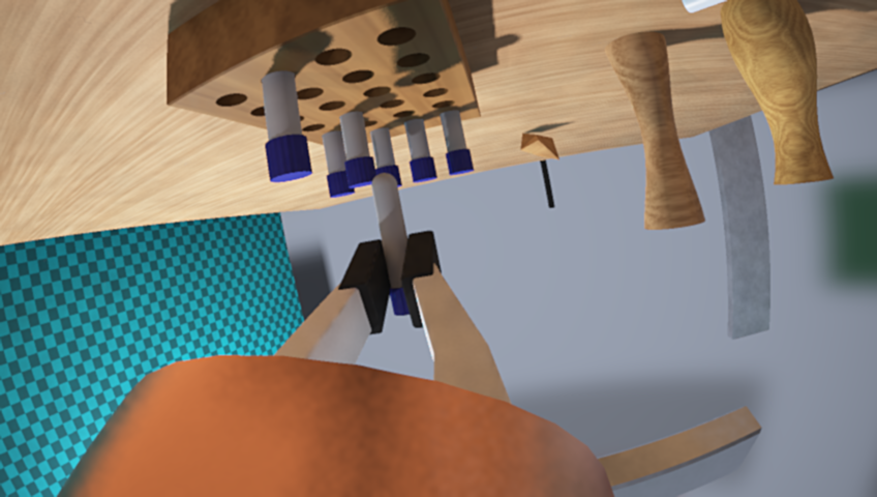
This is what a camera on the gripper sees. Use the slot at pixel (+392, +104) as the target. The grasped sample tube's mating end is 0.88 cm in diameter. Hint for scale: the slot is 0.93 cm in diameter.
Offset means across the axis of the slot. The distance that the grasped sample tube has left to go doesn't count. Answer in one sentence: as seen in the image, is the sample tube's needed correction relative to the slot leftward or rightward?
Its needed correction is rightward.
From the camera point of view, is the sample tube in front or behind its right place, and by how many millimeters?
In front, 5.9 mm
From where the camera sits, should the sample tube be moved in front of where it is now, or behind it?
behind
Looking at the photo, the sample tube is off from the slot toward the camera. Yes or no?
Yes
